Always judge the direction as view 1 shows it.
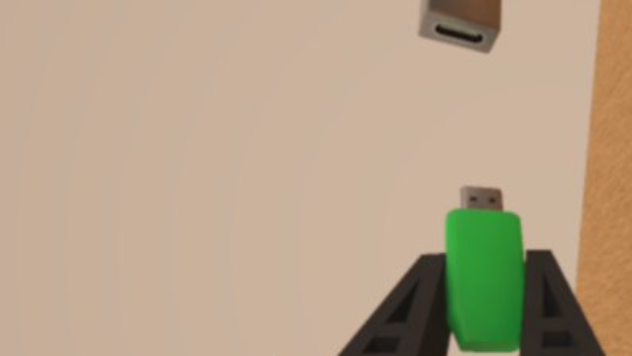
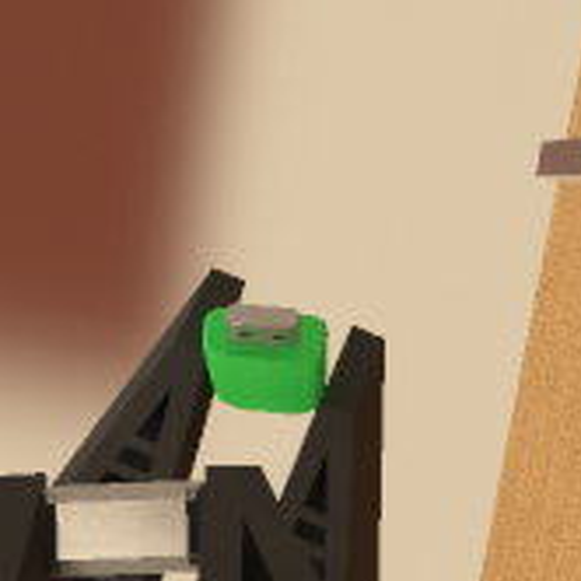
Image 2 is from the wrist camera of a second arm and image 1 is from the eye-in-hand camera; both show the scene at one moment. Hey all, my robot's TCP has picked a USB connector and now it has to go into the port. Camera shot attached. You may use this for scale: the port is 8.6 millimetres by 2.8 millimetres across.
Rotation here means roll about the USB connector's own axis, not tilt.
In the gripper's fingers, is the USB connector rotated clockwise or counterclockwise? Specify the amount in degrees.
clockwise, 17°
